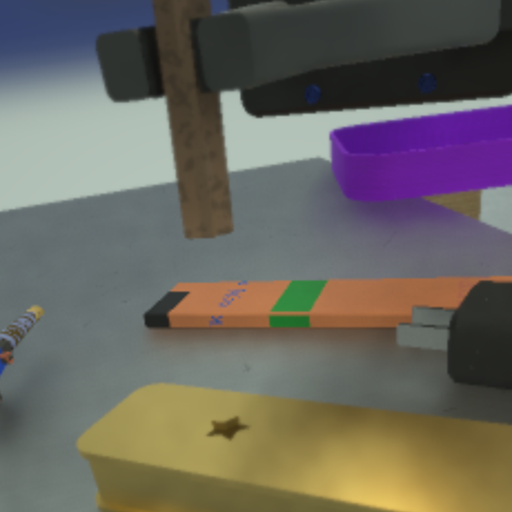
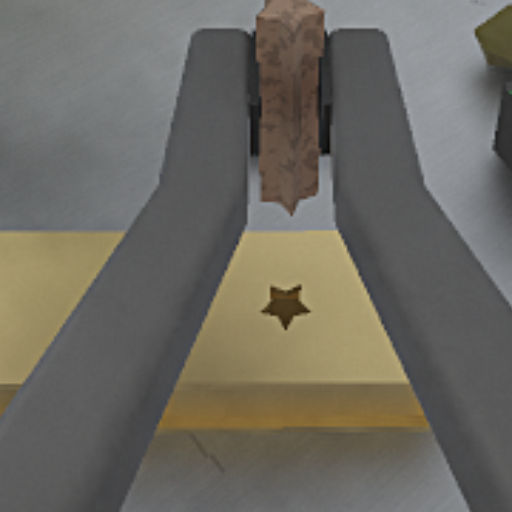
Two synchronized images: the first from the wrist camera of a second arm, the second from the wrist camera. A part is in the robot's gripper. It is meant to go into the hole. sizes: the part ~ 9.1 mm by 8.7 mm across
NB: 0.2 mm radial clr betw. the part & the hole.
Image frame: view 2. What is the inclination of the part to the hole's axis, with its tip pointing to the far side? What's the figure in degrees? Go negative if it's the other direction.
5

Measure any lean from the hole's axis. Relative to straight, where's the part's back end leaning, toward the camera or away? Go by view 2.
It's leaning toward the camera.

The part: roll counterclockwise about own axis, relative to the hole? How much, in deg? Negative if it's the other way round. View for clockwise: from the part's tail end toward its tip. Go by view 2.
7

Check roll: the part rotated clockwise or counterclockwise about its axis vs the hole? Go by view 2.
counterclockwise

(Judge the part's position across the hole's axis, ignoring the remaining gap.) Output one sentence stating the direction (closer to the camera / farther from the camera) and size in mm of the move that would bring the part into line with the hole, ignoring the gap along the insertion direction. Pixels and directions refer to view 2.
Move it 5.3 mm farther from the camera.

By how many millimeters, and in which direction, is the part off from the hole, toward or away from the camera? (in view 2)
5.3 mm toward the camera
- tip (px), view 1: (207, 235)
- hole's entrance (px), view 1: (227, 427)
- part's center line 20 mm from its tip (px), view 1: (193, 112)
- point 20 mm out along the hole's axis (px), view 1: (211, 339)
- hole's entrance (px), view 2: (285, 304)
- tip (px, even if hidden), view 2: (287, 191)
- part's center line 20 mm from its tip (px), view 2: (288, 111)
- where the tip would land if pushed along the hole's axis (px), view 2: (286, 331)
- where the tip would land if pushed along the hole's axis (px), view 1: (238, 415)

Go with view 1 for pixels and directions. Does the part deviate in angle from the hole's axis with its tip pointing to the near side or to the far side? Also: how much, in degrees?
near side, 4°

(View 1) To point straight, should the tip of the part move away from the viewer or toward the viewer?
away
